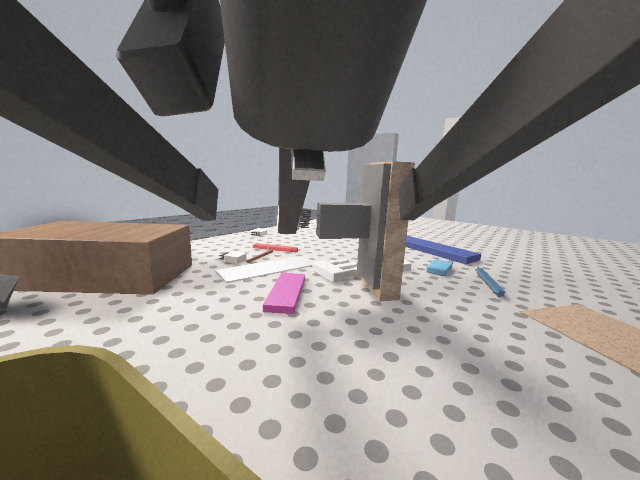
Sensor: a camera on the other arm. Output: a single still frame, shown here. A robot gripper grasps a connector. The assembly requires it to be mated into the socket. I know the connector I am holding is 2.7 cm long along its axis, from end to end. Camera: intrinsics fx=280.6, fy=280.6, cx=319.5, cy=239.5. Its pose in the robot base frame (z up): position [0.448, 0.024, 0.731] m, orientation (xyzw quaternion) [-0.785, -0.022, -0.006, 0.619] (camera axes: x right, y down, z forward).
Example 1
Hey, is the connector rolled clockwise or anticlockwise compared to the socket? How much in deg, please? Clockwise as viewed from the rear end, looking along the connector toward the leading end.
clockwise, 19 deg

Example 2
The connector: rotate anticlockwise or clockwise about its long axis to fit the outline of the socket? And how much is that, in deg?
anticlockwise, 19 deg

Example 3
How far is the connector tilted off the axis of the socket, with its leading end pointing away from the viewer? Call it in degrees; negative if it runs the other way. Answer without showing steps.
3

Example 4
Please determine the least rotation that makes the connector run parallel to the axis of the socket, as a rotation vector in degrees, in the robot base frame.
[1, -3, -3]

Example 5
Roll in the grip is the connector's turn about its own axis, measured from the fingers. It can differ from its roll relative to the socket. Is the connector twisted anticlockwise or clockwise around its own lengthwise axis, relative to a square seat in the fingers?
anticlockwise

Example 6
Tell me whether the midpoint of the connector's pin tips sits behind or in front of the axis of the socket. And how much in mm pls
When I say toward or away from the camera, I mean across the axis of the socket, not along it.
Unclear from this view: probably between 6 mm in front and 15 mm behind. A closer look or another angle would help.

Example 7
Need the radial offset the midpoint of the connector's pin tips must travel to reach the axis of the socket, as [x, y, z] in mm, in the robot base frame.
[-0.3, 1.4, -1.1]

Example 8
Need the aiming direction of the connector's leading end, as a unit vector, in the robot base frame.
[0.97, 0.25, -0.05]

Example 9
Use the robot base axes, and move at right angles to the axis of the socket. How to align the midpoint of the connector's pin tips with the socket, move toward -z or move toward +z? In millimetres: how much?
-z, 1 mm
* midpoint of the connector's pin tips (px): (309, 219)
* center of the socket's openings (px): (318, 220)
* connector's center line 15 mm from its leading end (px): (292, 218)
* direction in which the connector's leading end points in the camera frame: [0.97, 0.03, 0.24]
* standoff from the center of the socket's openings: 7 mm
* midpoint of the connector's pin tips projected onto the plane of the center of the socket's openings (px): (318, 219)
